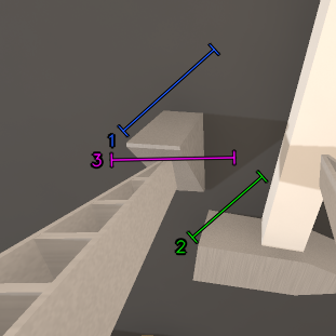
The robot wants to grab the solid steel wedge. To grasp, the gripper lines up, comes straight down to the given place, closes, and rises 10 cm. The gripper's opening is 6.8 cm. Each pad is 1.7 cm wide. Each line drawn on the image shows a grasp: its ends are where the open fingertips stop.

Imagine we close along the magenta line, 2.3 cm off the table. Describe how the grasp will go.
It's held firmly, and lifts cleanly.
